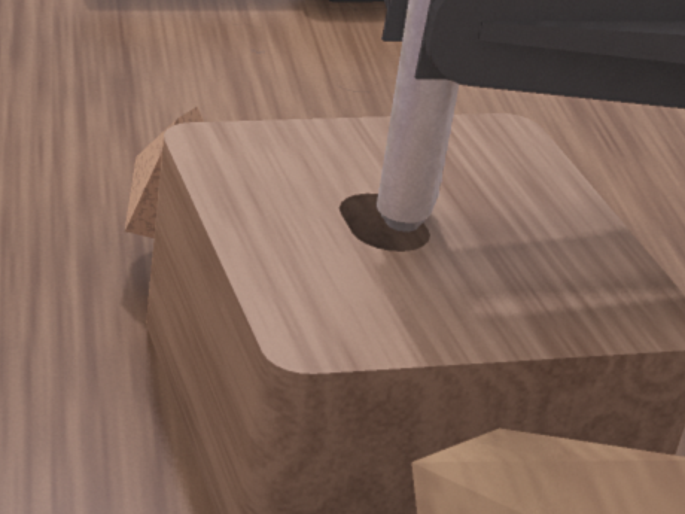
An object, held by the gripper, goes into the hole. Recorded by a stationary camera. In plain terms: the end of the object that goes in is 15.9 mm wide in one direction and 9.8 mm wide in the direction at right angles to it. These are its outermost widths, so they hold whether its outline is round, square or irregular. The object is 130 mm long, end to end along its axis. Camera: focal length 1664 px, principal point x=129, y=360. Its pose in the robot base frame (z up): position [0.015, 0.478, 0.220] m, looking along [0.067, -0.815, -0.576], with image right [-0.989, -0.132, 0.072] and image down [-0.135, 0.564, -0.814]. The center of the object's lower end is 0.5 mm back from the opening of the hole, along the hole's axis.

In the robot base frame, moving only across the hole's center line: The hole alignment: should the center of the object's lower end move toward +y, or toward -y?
+y

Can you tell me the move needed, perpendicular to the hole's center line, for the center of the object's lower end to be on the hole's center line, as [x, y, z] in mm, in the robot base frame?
[3.7, 1.7, 0.0]

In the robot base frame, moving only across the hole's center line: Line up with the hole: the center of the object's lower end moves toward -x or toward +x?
+x

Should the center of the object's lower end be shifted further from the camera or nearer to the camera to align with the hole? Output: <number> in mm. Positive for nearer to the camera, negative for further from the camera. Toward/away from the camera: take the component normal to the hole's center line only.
+2.1

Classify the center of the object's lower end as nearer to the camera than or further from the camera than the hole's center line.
Further

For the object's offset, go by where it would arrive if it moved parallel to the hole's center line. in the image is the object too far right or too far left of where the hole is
too far right

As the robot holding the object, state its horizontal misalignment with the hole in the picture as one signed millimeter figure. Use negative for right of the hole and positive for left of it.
-3.5 mm

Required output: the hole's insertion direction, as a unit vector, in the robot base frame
[0.00, 0.00, -1.00]

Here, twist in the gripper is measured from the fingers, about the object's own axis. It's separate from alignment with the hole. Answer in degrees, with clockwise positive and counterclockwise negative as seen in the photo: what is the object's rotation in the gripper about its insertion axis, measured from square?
+32°

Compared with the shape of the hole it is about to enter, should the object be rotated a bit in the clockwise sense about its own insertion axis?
No

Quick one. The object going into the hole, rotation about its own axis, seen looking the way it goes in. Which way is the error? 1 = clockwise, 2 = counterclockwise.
1

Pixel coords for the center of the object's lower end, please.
x=404, y=217

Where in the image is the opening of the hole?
x=384, y=221

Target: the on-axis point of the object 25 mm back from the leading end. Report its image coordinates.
x=425, y=95

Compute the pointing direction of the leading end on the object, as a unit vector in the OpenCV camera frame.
[-0.04, 0.78, 0.62]

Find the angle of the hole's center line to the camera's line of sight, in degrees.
61°

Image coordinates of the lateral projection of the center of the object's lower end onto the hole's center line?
x=384, y=219

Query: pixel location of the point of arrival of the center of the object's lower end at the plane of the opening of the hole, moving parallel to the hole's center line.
x=404, y=219

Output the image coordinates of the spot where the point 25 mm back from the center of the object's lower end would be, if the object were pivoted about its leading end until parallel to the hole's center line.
x=429, y=91
